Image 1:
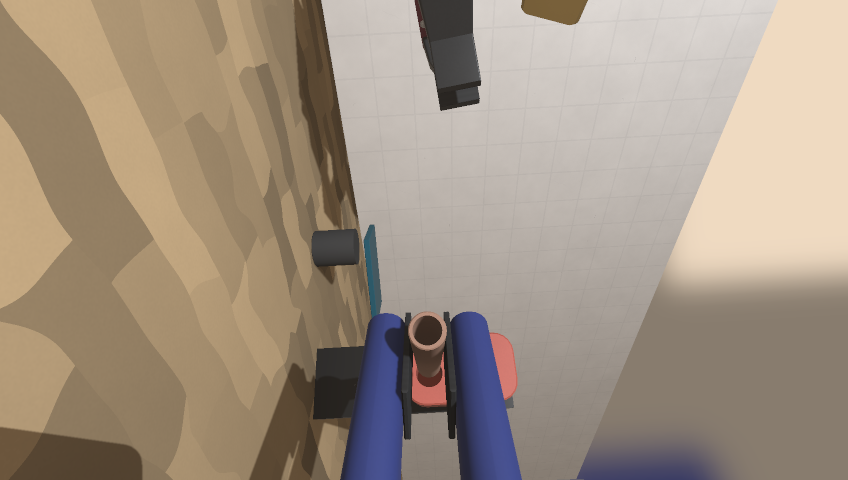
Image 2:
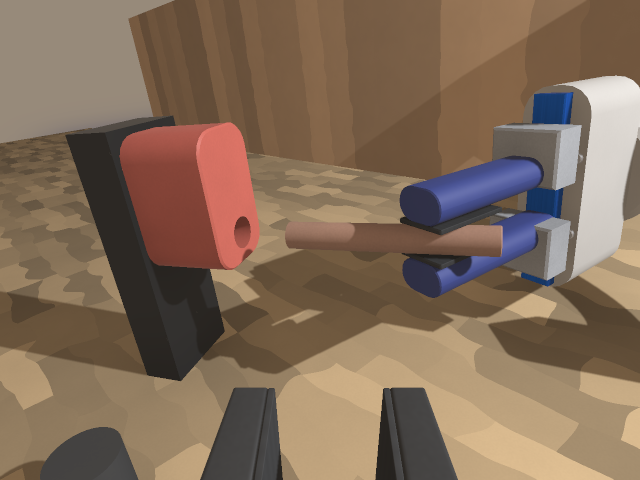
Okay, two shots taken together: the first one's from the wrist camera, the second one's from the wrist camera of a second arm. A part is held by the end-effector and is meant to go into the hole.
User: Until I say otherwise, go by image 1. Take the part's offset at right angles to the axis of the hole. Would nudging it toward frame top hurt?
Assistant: Yes
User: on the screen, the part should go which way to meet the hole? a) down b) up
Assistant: a
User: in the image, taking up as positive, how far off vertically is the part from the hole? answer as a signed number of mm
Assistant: +1 mm
